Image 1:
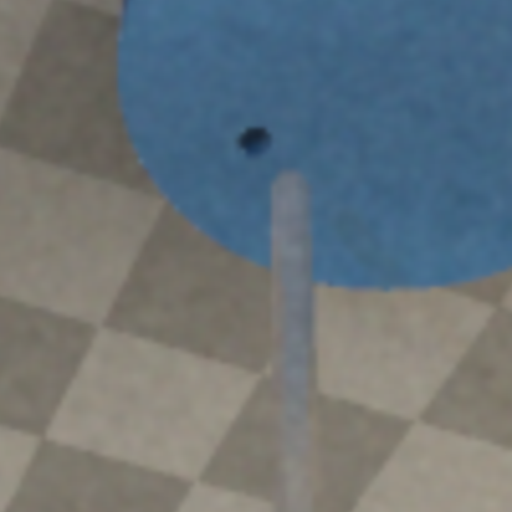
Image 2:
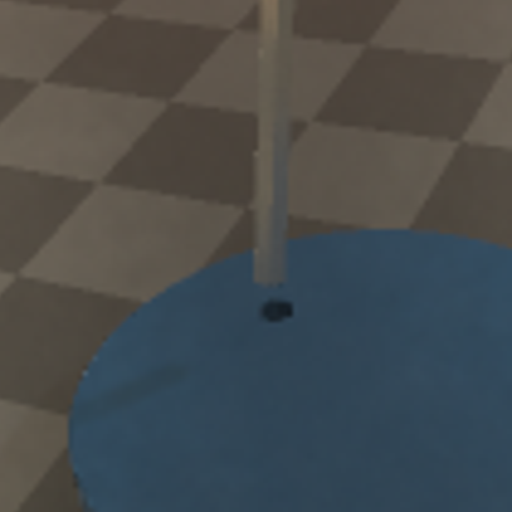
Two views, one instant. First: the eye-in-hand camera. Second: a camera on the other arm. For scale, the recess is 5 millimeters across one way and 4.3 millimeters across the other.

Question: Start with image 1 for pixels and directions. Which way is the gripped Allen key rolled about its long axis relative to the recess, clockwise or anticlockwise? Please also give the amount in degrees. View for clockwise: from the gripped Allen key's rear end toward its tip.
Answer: Unclear from this view: somewhere between 28° clockwise and 6° anticlockwise. I'd look again from closer, or from another side.
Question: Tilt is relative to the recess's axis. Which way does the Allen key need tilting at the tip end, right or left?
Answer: Left
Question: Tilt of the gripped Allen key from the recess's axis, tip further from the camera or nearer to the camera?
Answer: Further
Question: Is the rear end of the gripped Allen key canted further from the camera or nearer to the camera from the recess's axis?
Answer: Nearer
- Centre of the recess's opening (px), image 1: [254, 142]
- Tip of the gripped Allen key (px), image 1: [290, 183]
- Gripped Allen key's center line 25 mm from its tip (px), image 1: [293, 306]
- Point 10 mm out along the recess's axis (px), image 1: [257, 192]
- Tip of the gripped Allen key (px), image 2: [269, 278]
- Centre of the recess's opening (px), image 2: [275, 310]
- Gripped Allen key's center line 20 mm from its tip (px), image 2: [273, 145]
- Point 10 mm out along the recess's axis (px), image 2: [268, 250]
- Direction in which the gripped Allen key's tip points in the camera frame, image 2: [-0.02, 0.94, 0.35]
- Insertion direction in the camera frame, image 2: [0.11, 0.91, 0.39]
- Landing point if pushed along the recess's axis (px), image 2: [275, 328]
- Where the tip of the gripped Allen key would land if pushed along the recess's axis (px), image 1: [286, 142]
